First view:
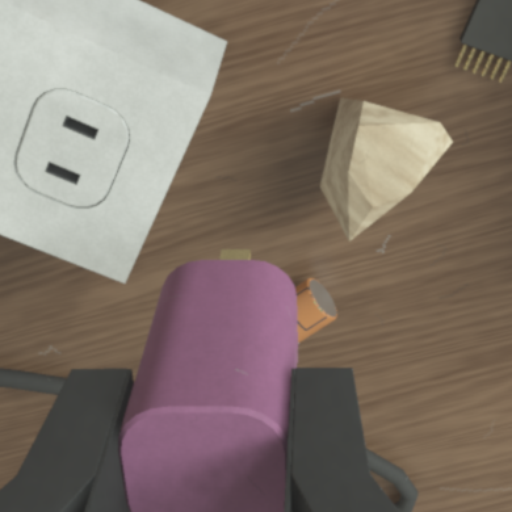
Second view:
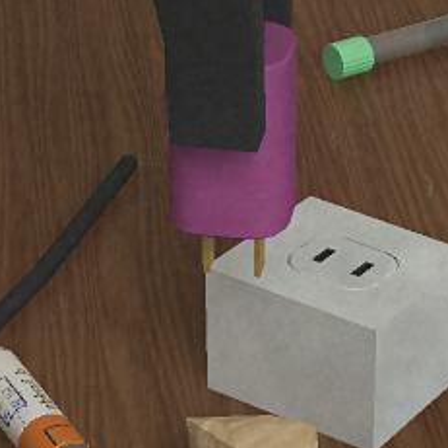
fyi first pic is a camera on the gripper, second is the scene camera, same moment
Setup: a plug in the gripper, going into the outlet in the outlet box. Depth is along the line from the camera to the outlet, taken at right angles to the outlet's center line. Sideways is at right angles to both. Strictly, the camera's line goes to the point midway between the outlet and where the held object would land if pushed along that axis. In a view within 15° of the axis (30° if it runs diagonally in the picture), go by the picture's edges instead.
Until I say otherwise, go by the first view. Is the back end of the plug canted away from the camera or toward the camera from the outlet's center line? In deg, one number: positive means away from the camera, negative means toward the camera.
0

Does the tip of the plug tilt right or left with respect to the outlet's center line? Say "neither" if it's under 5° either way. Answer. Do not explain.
neither

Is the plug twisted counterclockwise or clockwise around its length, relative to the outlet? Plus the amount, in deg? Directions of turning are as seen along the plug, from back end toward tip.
counterclockwise, 27°

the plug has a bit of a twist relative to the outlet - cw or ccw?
ccw

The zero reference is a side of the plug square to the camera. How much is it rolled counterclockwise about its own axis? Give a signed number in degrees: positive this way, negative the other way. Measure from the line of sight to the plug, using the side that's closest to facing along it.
11

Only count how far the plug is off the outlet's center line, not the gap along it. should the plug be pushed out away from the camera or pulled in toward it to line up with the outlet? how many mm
pulled in toward the camera, 6.1 mm

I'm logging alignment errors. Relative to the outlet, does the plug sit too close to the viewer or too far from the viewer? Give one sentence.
It sits too far from the viewer.

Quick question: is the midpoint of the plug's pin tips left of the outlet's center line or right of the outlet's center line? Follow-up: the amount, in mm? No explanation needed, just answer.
right, 44.1 mm

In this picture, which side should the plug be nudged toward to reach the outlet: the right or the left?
It should be nudged toward the left.
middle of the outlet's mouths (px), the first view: [71, 150]
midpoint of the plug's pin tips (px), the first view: [237, 275]
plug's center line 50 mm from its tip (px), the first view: [213, 426]
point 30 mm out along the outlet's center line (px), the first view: [35, 212]
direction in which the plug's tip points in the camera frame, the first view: [0.00, -0.49, 0.87]
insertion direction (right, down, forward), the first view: [0.00, -0.49, 0.87]
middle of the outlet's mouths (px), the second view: [343, 262]
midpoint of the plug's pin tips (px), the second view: [234, 269]
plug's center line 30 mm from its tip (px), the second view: [232, 164]
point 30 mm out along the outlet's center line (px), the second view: [344, 165]
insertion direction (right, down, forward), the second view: [-0.10, 0.86, 0.50]
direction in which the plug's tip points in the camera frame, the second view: [-0.10, 0.86, 0.49]
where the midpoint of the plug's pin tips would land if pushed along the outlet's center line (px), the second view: [235, 331]
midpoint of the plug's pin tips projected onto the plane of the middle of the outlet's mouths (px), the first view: [244, 235]

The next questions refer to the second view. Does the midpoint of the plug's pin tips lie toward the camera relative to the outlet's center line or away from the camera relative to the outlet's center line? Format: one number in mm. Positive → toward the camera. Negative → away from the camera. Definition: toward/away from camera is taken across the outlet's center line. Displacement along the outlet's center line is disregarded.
34.5

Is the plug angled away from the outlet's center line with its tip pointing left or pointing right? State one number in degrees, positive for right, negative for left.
0
